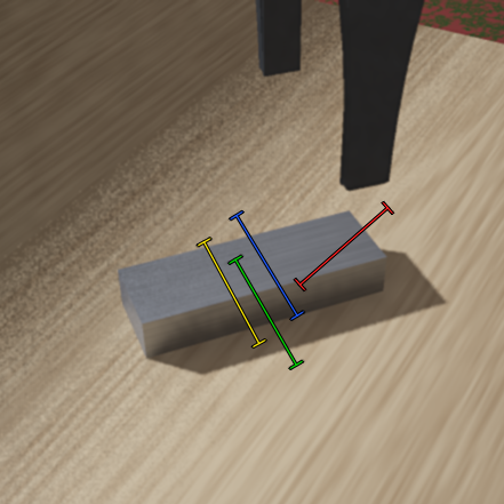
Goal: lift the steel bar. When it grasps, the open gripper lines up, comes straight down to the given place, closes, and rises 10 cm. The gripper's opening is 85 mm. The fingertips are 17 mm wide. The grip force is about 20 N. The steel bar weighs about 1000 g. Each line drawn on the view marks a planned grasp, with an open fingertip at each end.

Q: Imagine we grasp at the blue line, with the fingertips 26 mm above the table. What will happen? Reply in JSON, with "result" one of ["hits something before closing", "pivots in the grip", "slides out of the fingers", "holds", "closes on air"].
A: {"result": "closes on air"}
